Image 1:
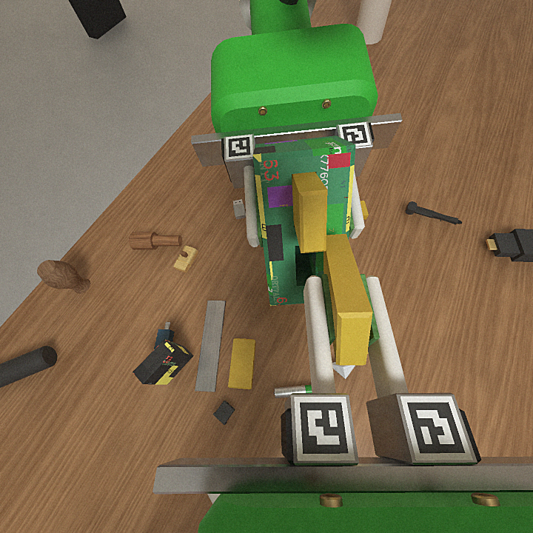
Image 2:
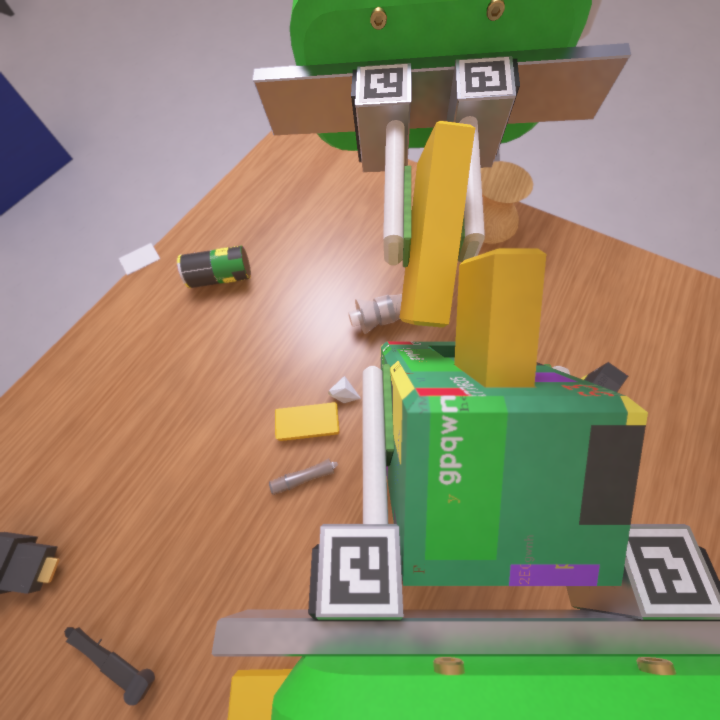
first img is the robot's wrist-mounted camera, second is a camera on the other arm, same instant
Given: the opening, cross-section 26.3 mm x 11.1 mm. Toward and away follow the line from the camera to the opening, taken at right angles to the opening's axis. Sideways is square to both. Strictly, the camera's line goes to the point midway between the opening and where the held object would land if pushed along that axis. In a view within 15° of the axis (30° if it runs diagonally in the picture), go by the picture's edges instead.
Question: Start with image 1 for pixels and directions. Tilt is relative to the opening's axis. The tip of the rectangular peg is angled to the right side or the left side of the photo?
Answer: It is angled to the right side.

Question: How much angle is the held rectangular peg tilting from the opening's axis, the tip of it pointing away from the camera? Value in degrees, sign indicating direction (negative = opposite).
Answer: 0

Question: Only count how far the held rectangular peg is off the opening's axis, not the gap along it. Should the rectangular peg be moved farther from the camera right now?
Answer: Yes

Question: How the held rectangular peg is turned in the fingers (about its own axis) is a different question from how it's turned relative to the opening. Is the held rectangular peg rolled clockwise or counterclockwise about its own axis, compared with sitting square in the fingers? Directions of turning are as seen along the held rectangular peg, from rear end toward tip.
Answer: Counterclockwise
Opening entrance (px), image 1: (305, 266)
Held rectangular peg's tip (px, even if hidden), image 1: (334, 256)
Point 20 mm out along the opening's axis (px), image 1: (311, 287)
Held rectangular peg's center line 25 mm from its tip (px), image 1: (341, 288)
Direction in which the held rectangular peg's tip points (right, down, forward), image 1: [0.09, -0.56, 0.82]
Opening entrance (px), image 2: (451, 350)
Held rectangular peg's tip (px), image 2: (420, 324)
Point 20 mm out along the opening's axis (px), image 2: (453, 292)
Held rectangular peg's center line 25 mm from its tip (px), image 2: (431, 242)
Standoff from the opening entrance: 10 mm
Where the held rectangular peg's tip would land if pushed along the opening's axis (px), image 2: (419, 356)
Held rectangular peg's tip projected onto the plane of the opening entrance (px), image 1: (329, 246)

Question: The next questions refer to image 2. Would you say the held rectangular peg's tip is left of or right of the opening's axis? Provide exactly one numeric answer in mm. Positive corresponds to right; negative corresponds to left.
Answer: -10
